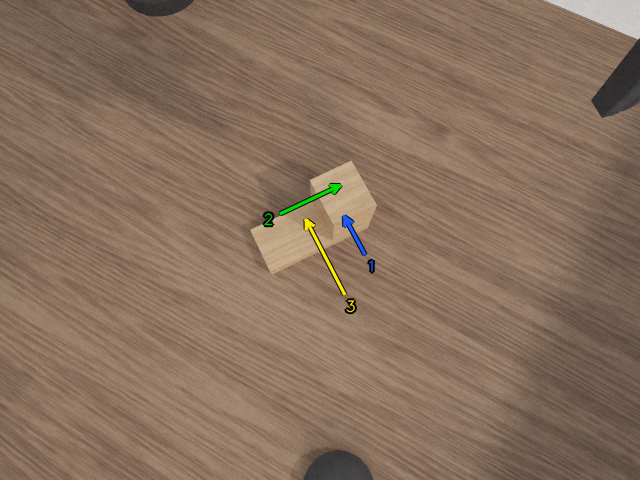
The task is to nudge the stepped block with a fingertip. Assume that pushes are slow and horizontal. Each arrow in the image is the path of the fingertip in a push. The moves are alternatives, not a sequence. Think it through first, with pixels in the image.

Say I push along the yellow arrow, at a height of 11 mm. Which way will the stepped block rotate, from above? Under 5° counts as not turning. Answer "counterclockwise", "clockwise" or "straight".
Center of mass: (327, 214)
Path: (344, 293) to (306, 220)
Looking along the push, its line passes 17 mm left of the center of mass.
Pushing on the left turns it clockwise.
Answer: clockwise

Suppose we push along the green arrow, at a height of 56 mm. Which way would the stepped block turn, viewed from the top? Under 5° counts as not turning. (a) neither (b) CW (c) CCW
Center of mass: (327, 214)
Path: (280, 213) to (339, 185)
Looking along the push, its line passes 8 mm left of the center of mass.
Pushing on the left turns it clockwise.
Answer: b
